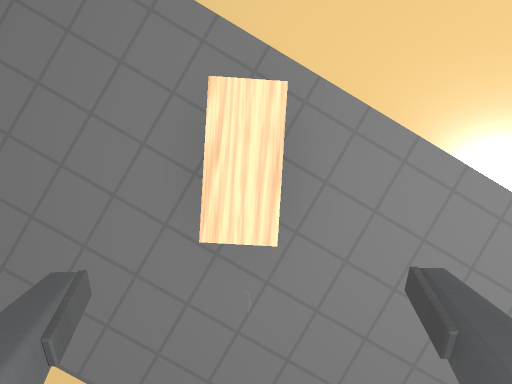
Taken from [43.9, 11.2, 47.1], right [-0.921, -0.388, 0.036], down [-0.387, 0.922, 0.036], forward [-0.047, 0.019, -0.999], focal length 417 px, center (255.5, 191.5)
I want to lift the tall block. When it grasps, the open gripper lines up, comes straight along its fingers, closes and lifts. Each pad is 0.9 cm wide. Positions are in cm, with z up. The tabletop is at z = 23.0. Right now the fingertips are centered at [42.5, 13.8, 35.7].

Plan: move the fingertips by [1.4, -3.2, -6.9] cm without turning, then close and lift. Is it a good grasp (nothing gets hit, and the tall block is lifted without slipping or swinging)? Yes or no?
Yes

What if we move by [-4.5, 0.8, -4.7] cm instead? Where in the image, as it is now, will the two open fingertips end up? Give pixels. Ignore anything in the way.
[235, 313] and [454, 310]

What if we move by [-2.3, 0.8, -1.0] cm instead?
[164, 328] and [450, 323]
